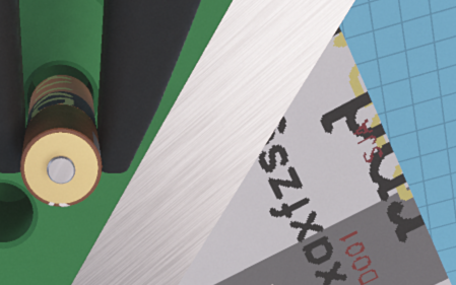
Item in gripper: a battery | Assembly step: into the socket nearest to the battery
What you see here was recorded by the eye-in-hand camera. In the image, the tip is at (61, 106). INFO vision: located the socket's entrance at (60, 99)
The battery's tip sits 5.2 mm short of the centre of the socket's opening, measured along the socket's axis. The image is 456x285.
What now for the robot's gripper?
It's lined up and straight, so push it straight in.

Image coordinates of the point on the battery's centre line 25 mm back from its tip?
(61, 133)

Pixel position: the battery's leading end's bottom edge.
(61, 137)

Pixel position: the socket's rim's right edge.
(94, 99)

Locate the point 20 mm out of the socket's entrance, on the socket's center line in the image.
(60, 120)

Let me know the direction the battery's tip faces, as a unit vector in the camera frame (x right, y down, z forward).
[0.00, -0.40, 0.92]

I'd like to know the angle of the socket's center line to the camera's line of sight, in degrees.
12

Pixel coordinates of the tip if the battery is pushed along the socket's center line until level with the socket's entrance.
(61, 101)
